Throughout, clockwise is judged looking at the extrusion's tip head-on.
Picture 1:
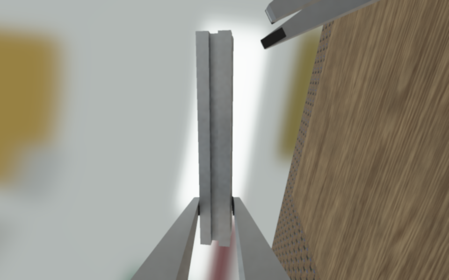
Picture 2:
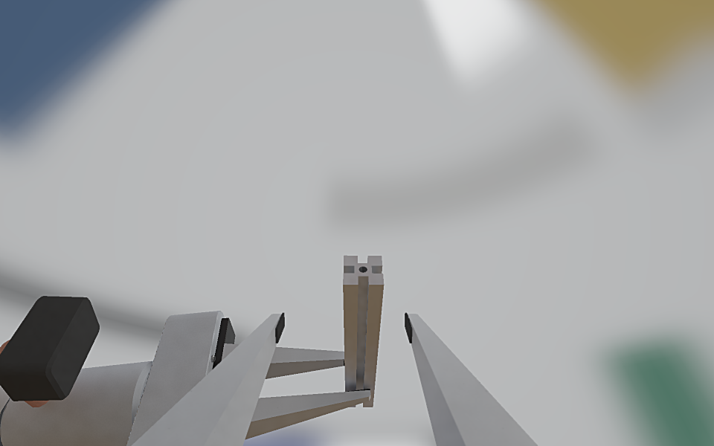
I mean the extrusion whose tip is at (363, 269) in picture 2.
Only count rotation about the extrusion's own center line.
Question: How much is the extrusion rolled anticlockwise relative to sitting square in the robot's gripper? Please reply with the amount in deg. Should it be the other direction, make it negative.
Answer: -7

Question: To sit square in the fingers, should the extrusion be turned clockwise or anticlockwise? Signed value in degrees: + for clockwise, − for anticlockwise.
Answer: -7

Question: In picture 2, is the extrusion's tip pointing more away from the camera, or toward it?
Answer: Toward
